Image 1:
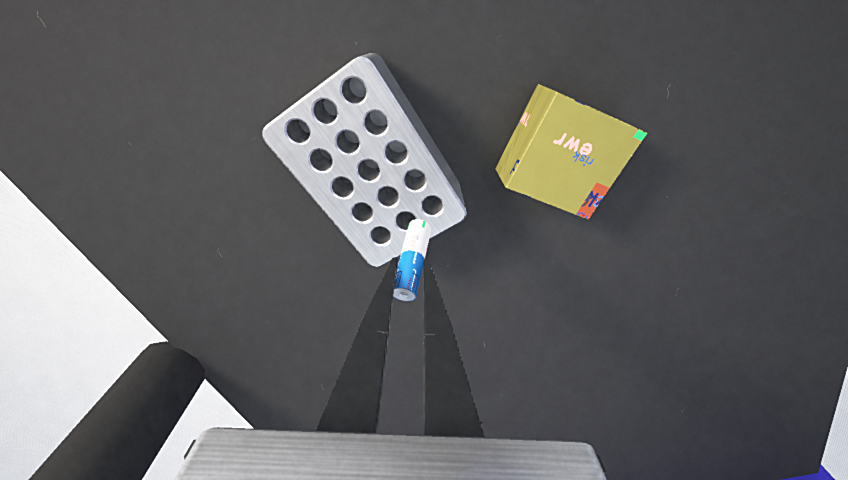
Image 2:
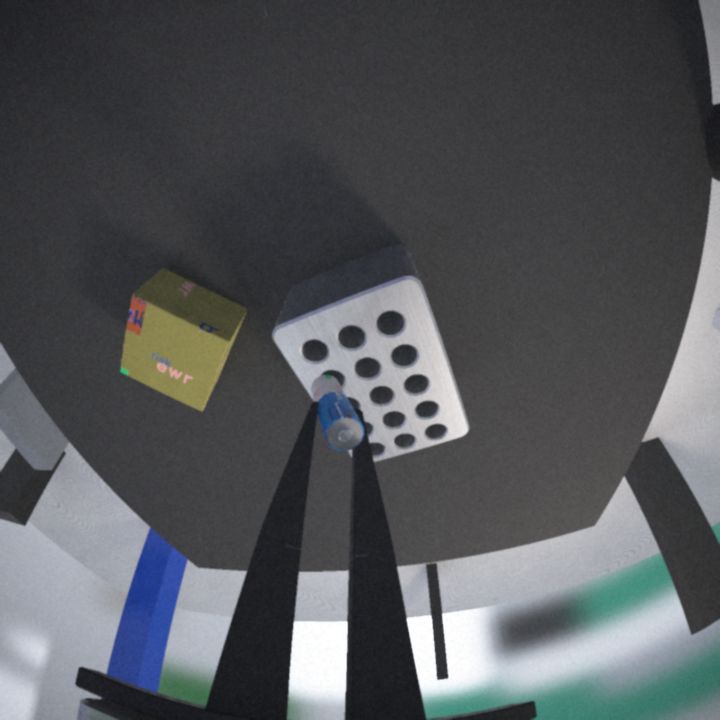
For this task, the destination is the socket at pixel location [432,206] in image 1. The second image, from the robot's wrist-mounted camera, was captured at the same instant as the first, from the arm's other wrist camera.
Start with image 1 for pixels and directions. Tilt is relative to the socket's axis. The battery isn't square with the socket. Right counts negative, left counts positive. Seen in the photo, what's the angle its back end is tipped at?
11°
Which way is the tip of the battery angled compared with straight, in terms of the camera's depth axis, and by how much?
Toward the camera, 22°
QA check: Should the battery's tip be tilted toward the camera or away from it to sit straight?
The tip should be tilted 22° away from the camera.
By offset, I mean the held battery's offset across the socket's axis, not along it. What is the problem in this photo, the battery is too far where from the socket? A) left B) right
A
